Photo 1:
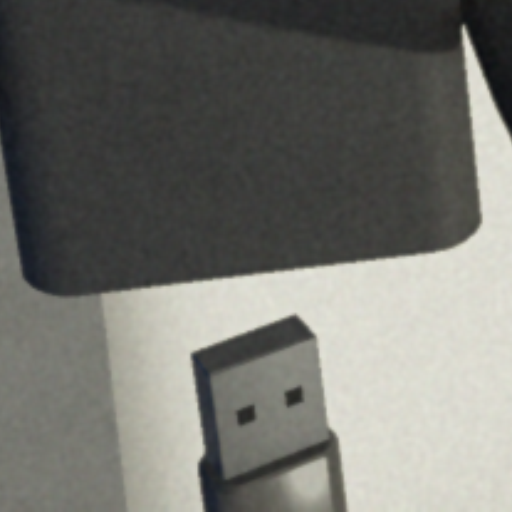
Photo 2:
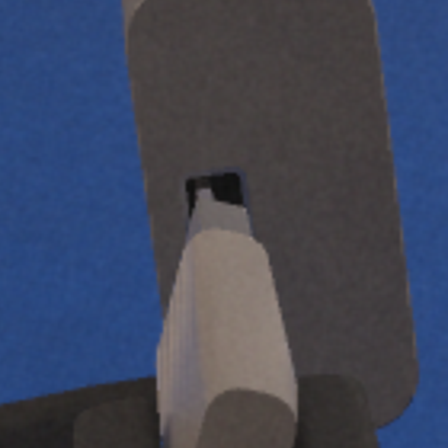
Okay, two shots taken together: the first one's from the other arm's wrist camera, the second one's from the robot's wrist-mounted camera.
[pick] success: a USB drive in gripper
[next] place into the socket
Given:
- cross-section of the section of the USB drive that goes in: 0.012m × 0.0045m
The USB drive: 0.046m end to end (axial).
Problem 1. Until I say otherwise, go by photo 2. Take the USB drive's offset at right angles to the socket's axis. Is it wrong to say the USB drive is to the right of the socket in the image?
Yes
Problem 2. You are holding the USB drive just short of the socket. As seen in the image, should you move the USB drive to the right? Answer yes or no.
Yes
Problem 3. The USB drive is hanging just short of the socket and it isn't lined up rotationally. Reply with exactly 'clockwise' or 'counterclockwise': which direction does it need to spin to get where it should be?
counterclockwise
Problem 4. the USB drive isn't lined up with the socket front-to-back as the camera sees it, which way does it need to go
back, away from the camera
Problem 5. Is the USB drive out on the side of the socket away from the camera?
No
